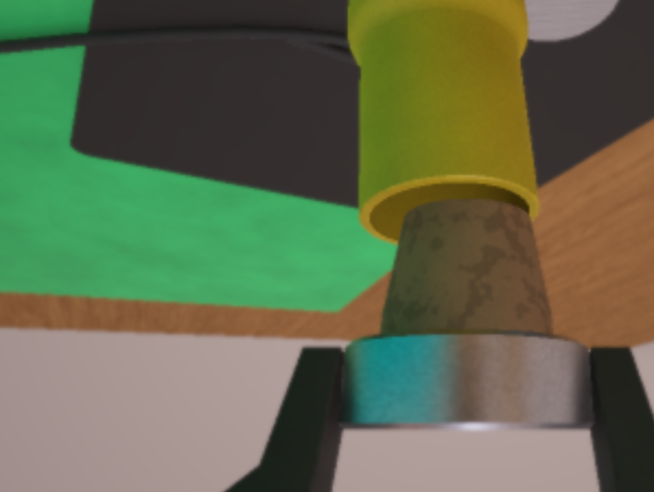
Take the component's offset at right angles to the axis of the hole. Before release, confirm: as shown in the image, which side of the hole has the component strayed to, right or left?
Right
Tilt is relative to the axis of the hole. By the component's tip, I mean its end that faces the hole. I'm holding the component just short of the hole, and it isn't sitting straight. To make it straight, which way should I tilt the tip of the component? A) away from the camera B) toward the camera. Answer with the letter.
A
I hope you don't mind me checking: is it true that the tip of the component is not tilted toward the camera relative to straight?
No
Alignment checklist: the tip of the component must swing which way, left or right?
left
